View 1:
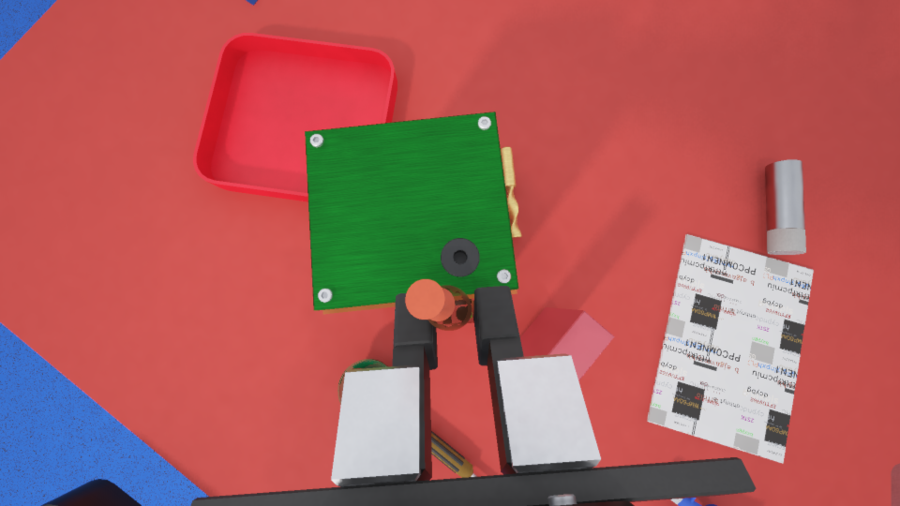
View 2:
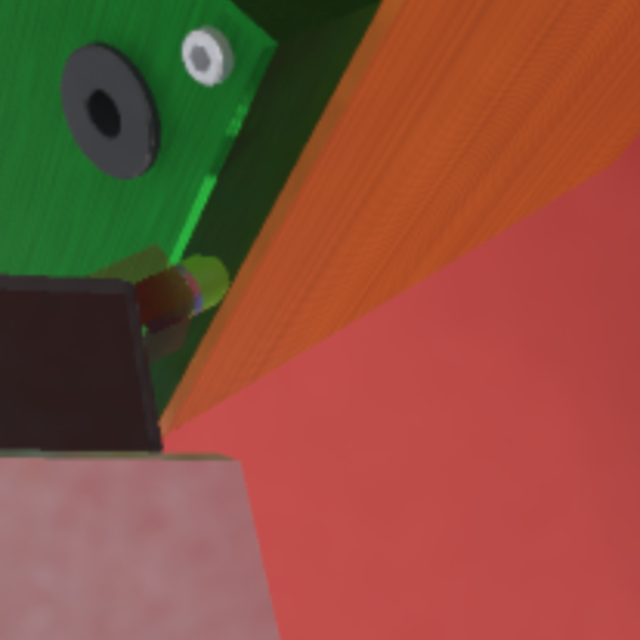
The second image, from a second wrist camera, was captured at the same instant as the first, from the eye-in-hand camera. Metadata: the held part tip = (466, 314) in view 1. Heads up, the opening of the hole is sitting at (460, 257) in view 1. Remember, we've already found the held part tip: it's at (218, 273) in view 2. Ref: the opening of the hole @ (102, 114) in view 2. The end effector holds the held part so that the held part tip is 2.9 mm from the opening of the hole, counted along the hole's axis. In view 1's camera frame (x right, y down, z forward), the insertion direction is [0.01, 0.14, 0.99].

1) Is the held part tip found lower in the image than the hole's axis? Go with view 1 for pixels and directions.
Yes

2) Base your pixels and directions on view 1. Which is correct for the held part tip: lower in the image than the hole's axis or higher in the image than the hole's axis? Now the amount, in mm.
Lower, 22.2 mm

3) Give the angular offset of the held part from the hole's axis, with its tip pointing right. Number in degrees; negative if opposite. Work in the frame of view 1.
9

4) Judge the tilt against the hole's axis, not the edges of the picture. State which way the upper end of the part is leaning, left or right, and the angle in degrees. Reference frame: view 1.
Left, 9 degrees

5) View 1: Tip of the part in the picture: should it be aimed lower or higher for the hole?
higher
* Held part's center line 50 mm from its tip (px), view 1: (441, 305)
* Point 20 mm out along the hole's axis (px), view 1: (461, 249)
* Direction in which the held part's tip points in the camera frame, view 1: [0.16, 0.22, 0.96]
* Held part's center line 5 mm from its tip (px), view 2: (176, 293)
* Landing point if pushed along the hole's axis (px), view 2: (239, 261)
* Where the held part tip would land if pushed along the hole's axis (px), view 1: (465, 314)
